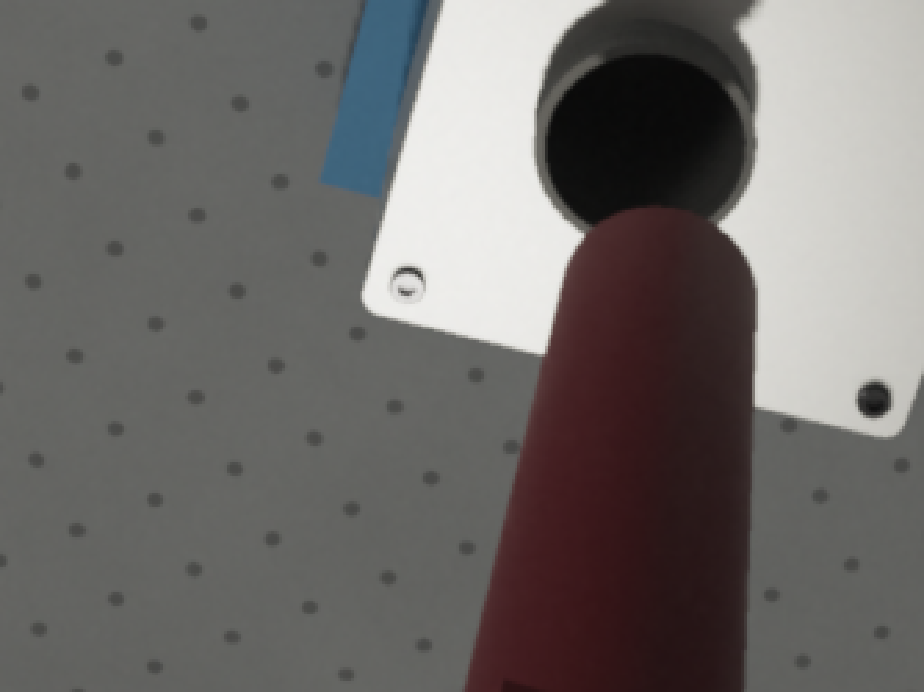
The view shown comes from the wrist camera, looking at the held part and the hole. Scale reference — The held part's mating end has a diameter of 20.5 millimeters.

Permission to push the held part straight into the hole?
Not yet. Swing the held part's rear end 6° right, pivoting on its tip. Then slide it straight in.
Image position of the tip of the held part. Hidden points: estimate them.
[659, 297]
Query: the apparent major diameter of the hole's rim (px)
202 px
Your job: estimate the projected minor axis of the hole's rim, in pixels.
186 px
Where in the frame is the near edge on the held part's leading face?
[650, 206]
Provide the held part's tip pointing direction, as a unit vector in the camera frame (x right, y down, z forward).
[0.09, -0.28, 0.96]
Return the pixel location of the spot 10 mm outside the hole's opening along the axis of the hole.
[648, 183]
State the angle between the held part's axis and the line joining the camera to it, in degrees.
27°
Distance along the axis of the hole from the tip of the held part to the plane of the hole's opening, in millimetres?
37 mm
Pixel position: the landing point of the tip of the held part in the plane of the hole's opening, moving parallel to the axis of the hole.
[645, 155]
